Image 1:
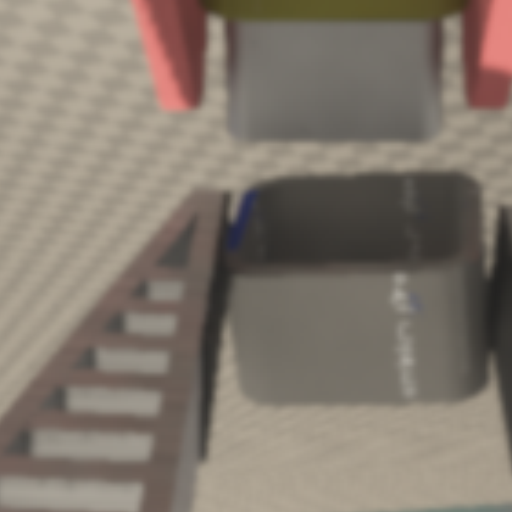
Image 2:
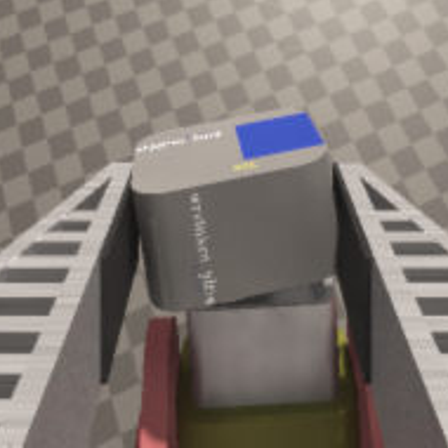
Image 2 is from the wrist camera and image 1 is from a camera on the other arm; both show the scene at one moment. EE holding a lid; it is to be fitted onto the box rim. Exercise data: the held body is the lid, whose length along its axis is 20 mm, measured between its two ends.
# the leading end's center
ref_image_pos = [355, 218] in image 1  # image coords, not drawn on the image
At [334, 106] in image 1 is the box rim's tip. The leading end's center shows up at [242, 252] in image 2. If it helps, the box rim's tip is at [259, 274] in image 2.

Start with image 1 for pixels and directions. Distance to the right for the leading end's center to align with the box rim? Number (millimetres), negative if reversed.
-2.9
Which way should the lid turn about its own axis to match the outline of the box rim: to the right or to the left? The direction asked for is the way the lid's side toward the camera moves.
Right
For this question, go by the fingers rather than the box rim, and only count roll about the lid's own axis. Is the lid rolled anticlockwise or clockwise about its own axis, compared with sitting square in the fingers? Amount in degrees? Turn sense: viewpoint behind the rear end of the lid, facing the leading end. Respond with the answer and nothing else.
6° anticlockwise
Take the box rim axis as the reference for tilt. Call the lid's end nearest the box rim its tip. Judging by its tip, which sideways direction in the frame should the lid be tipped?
Right
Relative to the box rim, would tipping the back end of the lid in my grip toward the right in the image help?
No
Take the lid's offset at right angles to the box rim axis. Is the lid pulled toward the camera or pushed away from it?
pulled
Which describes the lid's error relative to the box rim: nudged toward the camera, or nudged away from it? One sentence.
It's nudged toward the camera.
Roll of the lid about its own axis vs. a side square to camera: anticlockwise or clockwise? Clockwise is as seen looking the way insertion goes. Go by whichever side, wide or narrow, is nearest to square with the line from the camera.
Anticlockwise
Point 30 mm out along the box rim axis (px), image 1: [334, 291]
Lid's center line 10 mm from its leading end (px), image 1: [361, 283]
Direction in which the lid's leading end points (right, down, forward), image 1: [-0.09, -0.93, -0.36]
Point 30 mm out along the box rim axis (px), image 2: [250, 124]
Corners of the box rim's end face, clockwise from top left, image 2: [191, 249], [323, 241], [338, 303], [184, 312]
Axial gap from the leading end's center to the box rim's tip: 10.9 mm
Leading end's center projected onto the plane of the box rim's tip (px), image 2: [246, 312]
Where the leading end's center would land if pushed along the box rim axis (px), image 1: [355, 145]
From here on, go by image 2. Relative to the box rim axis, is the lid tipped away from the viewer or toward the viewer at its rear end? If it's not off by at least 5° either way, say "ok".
ok
